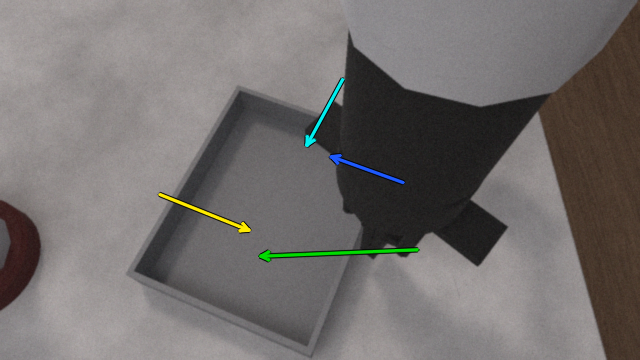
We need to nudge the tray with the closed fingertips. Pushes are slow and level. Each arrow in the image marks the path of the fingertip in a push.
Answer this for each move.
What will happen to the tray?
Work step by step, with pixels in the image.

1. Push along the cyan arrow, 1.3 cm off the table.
Center of mass: [272, 212]
Path: [342, 79] to [307, 145]
The line of the push goes through the center of mass.
That leaves almost no lever to turn it.
Answer: It slides along with almost no turn.
